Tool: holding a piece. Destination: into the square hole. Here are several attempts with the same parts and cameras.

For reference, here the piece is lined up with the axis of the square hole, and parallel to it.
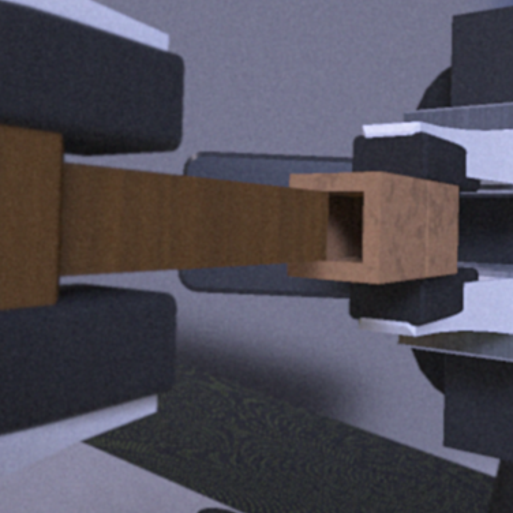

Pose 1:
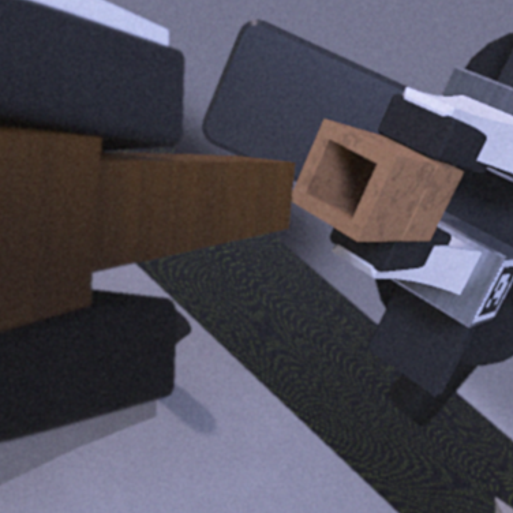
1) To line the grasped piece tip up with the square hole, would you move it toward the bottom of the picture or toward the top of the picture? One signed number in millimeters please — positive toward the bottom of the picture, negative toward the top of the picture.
-2.8
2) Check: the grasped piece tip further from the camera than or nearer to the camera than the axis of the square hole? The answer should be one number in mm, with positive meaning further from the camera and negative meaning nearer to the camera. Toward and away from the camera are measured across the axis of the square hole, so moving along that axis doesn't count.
-0.8
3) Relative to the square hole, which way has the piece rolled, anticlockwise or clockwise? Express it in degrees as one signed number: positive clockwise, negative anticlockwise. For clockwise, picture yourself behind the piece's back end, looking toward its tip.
-19.0
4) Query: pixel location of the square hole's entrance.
[340, 178]

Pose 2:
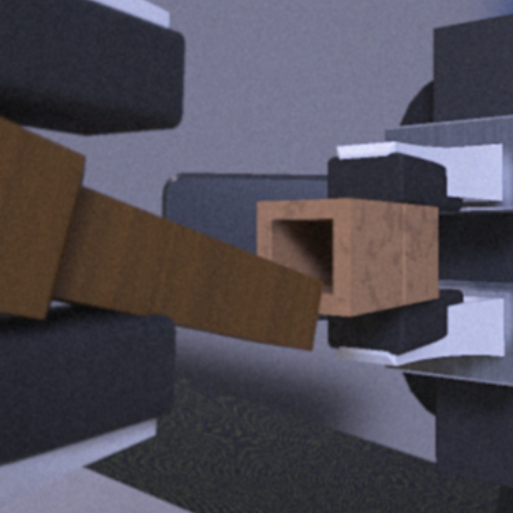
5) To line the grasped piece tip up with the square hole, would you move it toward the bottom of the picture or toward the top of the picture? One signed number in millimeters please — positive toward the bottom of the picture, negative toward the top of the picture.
-6.3
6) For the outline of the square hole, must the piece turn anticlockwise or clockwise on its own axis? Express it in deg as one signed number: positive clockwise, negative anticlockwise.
-1.7
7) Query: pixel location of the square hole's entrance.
[301, 256]

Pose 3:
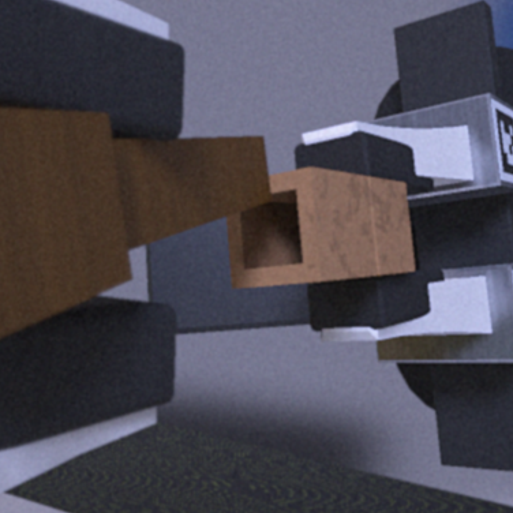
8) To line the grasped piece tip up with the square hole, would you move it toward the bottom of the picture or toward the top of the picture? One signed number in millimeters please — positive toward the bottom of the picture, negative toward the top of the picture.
6.6
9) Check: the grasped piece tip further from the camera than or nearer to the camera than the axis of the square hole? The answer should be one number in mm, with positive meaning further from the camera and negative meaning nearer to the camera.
3.3
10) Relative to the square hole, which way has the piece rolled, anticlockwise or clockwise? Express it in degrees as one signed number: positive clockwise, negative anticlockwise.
3.0
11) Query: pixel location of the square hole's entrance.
[269, 230]

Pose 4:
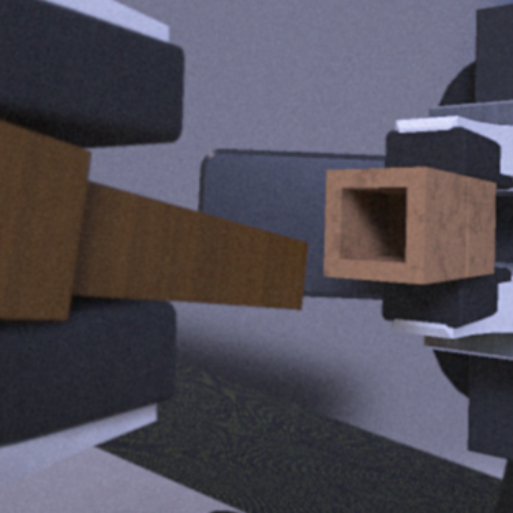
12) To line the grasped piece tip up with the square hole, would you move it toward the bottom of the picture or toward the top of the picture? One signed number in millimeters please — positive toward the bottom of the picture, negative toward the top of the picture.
-5.4
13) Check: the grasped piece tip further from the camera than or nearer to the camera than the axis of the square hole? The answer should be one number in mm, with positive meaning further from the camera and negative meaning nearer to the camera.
8.8
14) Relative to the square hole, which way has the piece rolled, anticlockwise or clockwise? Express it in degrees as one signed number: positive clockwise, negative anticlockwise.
0.0
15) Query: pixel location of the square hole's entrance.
[372, 224]

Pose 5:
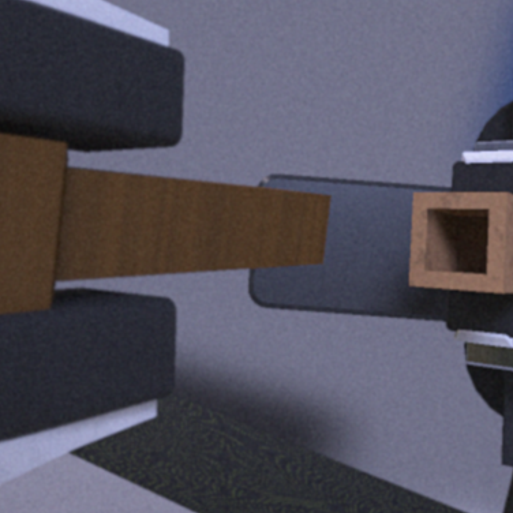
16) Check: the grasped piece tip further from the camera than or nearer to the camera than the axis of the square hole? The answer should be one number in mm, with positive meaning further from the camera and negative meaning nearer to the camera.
10.1
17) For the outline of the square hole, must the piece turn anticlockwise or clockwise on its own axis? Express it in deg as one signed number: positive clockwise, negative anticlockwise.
-6.2
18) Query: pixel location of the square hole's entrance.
[456, 240]

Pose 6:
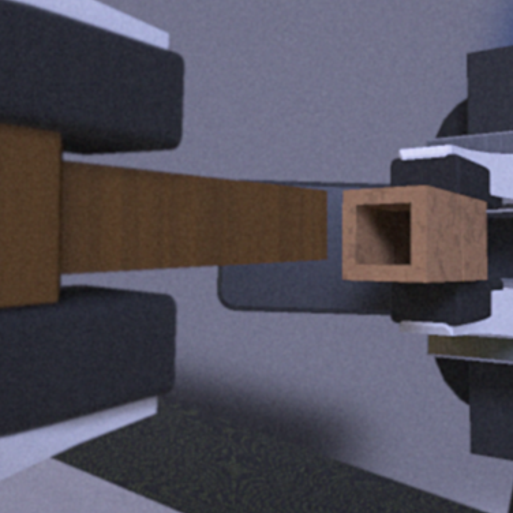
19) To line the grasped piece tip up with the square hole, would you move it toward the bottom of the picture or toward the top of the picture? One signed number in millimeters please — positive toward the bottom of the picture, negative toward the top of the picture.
0.0
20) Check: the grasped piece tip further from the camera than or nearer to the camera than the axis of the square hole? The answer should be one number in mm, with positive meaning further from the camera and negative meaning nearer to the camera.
0.0
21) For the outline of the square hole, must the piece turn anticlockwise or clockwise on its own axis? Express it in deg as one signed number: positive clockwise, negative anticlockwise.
-0.6
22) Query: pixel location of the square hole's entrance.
[382, 234]

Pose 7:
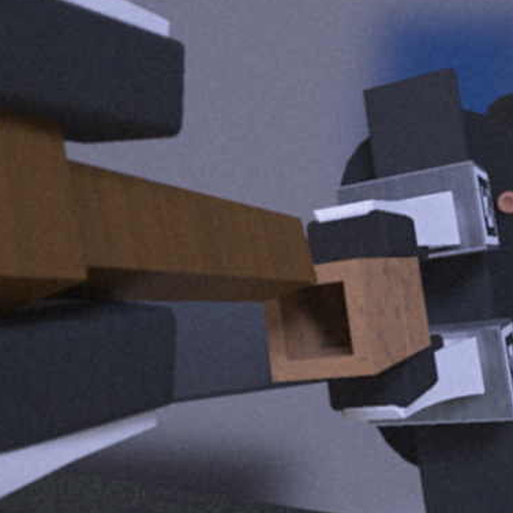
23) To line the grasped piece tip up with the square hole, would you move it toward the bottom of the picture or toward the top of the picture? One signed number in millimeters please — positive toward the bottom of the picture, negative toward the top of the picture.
7.5
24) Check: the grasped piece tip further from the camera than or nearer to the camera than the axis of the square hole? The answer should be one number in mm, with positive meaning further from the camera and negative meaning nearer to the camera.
1.4
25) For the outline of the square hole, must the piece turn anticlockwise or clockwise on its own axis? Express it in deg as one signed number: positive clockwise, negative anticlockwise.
10.4
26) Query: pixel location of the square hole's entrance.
[314, 321]
